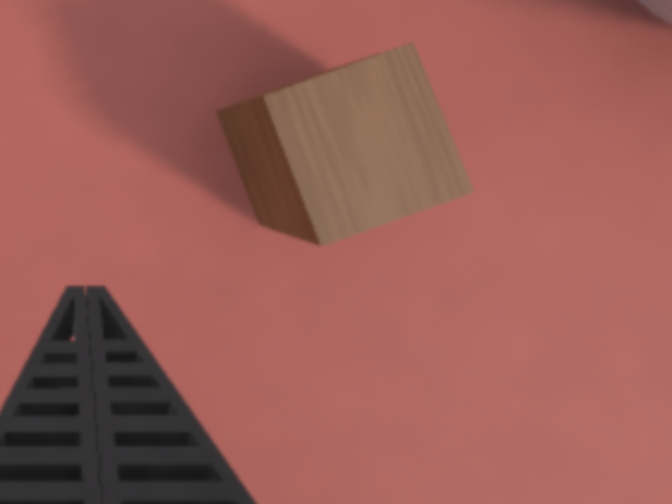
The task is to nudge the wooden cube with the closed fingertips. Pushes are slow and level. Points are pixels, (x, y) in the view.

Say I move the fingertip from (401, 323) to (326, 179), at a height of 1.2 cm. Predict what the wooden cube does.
It slides along with almost no turn.
